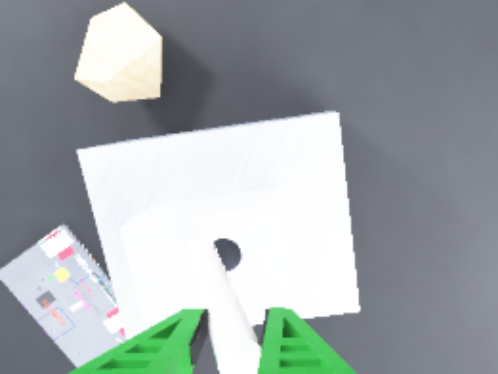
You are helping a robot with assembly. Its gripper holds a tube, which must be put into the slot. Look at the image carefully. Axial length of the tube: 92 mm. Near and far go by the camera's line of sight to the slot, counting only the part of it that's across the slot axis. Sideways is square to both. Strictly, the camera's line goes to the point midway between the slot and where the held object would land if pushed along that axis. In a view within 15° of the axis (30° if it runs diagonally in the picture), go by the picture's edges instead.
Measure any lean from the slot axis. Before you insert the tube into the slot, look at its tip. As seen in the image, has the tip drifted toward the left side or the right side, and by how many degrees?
The left side, 11 degrees
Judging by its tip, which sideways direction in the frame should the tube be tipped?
Right
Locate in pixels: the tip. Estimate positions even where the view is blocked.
(201, 249)
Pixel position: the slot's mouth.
(224, 255)
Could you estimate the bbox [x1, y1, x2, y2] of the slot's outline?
[207, 238, 241, 271]
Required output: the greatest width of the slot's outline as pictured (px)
34 px
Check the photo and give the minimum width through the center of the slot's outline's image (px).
32 px
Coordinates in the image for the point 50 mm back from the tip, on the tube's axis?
(217, 294)
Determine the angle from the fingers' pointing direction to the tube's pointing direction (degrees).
14°
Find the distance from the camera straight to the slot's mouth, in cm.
19.6 cm
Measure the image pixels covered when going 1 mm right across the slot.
3.0
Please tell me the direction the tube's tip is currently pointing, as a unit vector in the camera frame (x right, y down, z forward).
[-0.24, -0.34, 0.91]
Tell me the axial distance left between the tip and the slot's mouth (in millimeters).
2 mm
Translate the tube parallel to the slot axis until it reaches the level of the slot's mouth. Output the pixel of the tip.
(202, 247)
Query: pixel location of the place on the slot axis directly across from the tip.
(223, 256)
